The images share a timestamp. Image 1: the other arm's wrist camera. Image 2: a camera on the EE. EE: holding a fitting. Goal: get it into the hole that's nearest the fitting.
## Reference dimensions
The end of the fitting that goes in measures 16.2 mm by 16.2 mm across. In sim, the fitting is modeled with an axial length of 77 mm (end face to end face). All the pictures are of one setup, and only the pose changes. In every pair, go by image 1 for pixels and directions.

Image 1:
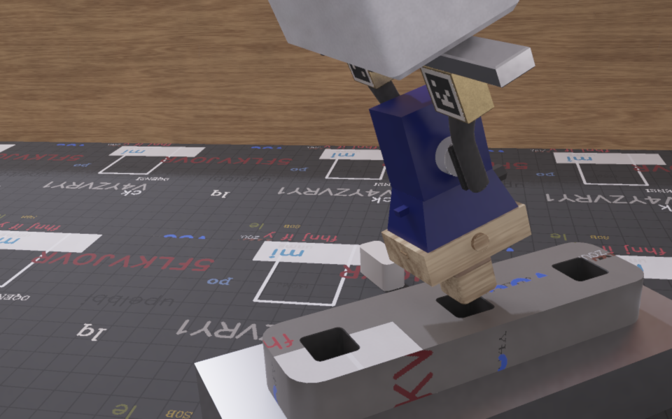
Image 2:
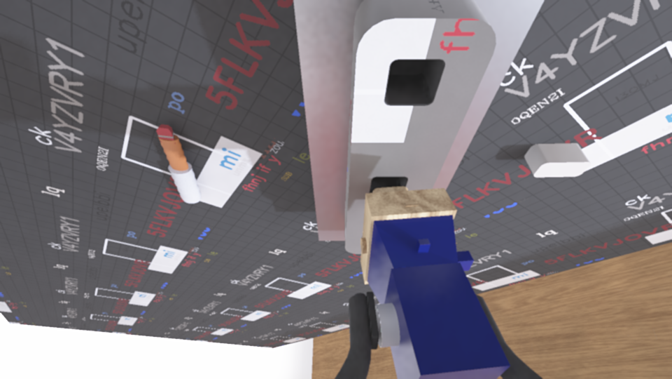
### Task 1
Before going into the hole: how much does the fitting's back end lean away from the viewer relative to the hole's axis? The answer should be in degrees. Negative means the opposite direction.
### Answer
-4
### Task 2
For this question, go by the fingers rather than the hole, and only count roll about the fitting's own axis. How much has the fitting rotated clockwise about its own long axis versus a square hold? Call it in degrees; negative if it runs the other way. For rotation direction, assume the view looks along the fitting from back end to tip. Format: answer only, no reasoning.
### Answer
-1
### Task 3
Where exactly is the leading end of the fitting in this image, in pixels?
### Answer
(469, 288)
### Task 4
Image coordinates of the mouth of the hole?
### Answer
(464, 303)

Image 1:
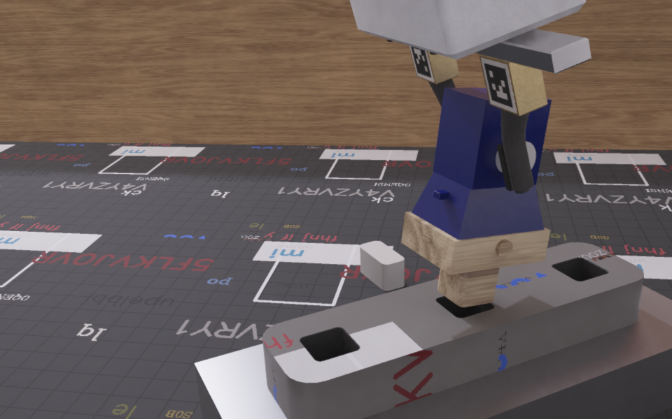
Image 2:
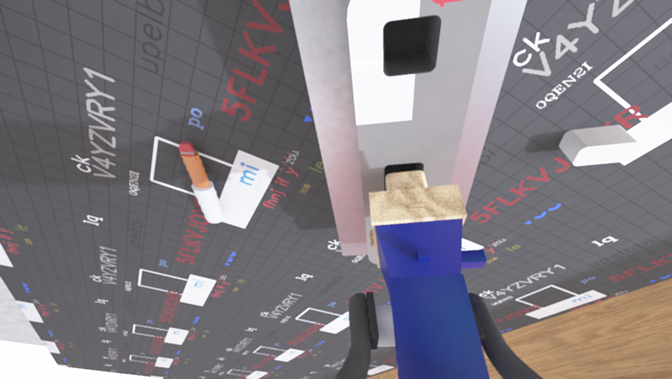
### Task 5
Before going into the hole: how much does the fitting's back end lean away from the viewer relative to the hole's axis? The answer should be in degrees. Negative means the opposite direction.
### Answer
5
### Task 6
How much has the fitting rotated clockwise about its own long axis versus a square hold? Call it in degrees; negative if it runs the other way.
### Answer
-10
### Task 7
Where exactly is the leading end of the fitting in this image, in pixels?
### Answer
(465, 296)
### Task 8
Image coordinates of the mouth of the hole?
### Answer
(464, 303)
